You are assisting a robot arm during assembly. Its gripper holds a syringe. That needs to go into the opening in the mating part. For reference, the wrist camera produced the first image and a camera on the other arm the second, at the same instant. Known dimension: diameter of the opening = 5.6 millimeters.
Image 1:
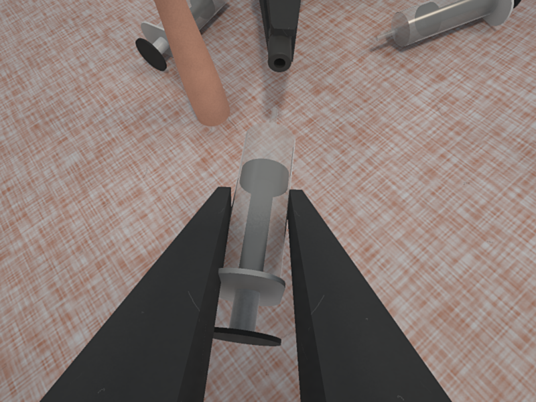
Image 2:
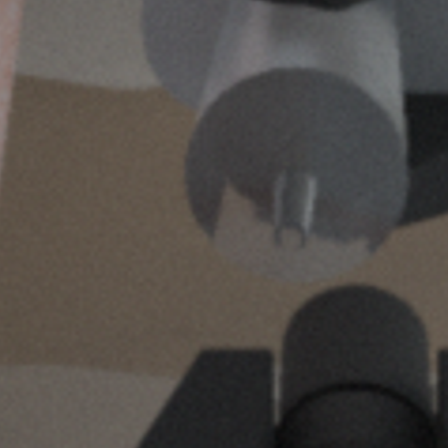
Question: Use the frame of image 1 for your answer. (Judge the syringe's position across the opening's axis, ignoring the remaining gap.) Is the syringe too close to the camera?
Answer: No.
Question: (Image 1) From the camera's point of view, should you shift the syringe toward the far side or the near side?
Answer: The near side
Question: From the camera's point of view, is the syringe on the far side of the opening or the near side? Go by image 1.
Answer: The far side
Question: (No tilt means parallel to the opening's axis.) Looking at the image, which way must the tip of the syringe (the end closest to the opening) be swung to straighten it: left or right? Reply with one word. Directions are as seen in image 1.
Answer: left
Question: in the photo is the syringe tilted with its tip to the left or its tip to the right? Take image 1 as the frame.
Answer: right
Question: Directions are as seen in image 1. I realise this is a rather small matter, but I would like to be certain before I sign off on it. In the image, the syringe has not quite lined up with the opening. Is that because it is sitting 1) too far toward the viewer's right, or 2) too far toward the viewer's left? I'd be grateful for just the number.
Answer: 2
